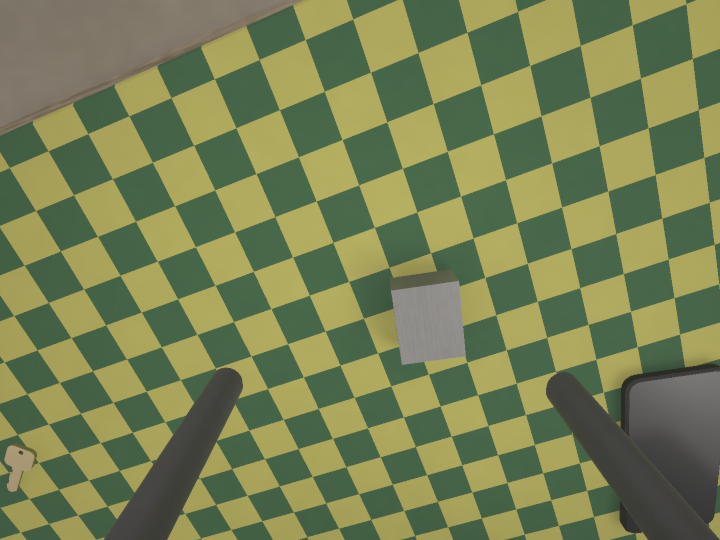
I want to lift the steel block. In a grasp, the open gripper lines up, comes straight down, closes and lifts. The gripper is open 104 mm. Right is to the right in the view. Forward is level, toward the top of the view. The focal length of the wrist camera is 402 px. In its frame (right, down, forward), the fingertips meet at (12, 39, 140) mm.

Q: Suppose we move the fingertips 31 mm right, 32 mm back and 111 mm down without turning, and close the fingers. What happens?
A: The fingers miss it, and close on air.
